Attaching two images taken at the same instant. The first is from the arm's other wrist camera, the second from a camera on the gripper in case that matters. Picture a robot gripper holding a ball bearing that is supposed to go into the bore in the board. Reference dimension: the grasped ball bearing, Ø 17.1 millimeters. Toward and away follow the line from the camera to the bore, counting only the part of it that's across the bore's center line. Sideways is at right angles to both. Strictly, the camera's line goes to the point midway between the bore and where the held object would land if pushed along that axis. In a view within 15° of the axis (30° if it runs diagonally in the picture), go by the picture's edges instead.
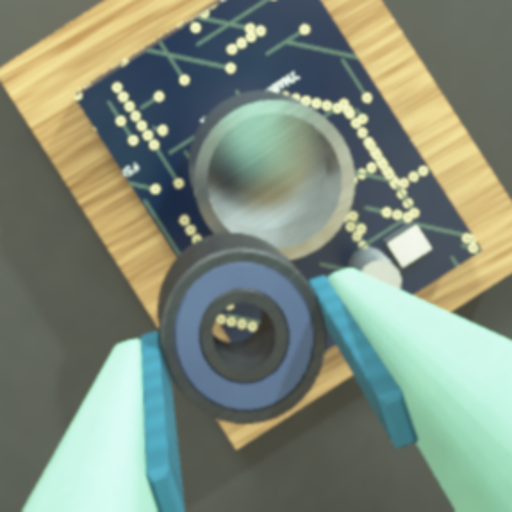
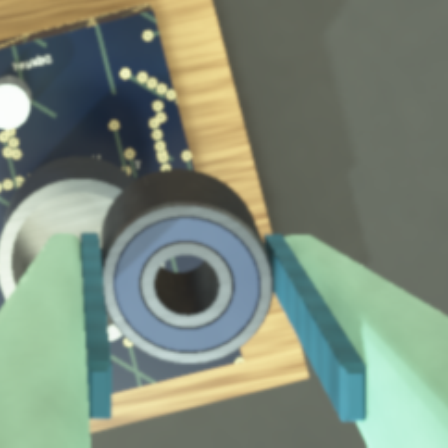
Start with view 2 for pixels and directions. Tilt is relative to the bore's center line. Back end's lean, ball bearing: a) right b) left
b

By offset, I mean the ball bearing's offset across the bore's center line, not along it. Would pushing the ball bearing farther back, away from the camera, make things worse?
No

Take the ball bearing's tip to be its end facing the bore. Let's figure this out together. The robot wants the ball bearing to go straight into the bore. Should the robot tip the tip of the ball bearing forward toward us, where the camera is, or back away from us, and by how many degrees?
Back away from us, 6 degrees.

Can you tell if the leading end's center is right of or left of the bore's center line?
Right

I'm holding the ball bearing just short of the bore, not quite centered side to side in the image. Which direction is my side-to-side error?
Rightward.
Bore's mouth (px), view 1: (274, 180)
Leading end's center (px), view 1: (232, 311)
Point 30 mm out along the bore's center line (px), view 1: (350, 284)
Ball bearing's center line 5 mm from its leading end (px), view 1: (241, 329)
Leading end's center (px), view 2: (179, 243)
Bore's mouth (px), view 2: (80, 262)
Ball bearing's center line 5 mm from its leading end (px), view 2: (184, 273)
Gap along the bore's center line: 12 mm
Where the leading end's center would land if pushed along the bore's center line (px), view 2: (163, 196)
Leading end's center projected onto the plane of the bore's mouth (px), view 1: (218, 266)
